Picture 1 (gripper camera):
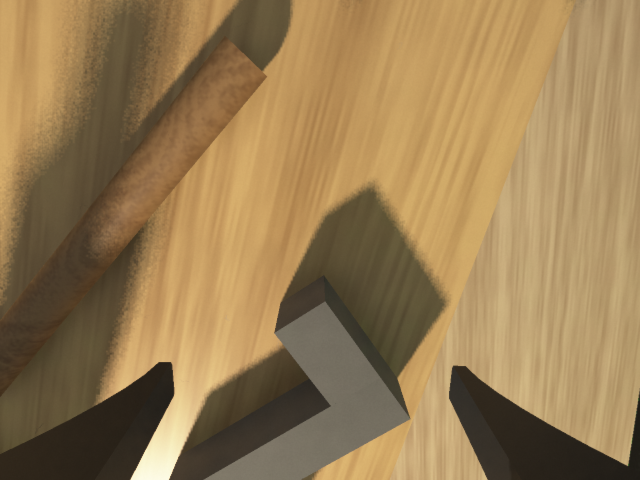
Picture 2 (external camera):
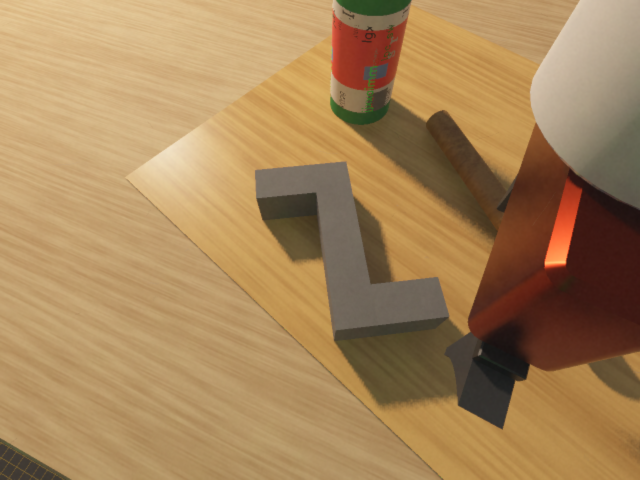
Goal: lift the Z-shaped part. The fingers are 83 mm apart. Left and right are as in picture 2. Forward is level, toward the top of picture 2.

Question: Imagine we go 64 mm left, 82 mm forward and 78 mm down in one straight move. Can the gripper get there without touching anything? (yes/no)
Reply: no
